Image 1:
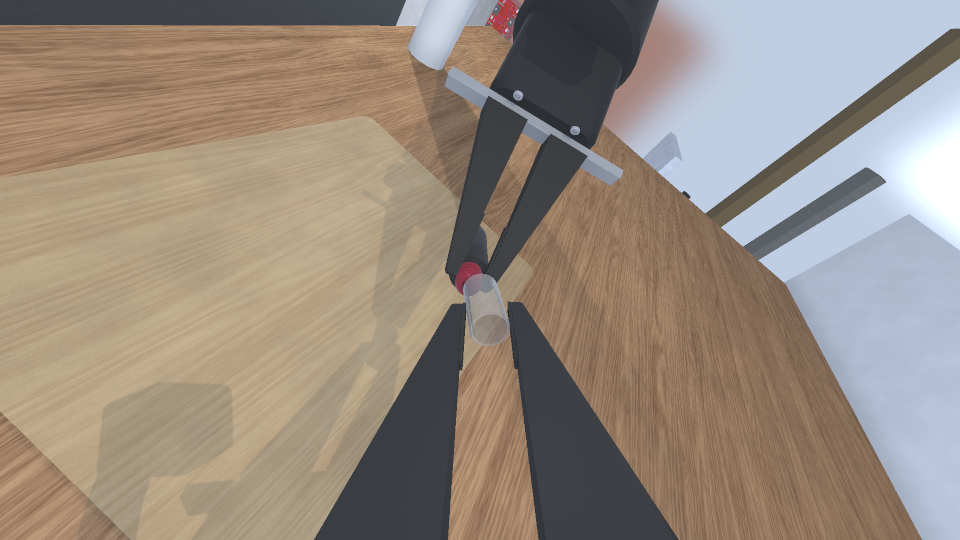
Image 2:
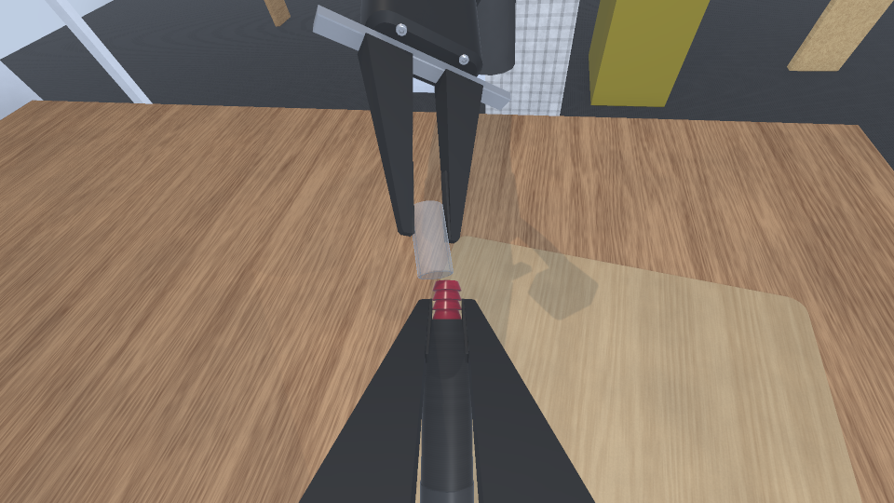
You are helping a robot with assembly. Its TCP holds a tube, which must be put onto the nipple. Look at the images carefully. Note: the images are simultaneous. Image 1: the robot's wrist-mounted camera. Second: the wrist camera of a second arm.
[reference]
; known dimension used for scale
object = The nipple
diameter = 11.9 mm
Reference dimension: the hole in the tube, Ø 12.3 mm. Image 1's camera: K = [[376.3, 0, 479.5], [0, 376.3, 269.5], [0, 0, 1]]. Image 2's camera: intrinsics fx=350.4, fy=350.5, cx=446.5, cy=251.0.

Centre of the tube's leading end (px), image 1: [480, 288]
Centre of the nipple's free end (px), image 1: [468, 286]
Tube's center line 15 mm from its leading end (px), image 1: [484, 307]
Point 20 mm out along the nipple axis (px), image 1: [467, 306]
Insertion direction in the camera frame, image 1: [-0.01, -0.33, 0.94]
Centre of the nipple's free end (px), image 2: [446, 281]
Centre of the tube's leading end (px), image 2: [435, 275]
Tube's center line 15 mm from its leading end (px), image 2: [430, 240]
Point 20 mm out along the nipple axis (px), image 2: [446, 234]
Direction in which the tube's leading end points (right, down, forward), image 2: [0.15, 0.95, -0.28]
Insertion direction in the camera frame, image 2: [0.00, 0.97, -0.23]
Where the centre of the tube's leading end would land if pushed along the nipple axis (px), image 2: [435, 280]
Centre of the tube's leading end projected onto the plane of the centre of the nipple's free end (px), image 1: [480, 286]

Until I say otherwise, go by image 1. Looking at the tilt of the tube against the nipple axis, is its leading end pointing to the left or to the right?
Left

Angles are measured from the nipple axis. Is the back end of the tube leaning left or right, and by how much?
Right, 6°

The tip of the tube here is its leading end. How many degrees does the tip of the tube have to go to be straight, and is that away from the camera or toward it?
6°, away from the camera

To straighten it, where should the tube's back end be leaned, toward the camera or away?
It should be leaned toward the camera.

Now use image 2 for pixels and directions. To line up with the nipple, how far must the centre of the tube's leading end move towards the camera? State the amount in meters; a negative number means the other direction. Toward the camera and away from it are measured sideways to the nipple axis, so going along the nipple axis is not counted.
-0.0022

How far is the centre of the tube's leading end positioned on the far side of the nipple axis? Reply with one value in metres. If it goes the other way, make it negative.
-0.0022
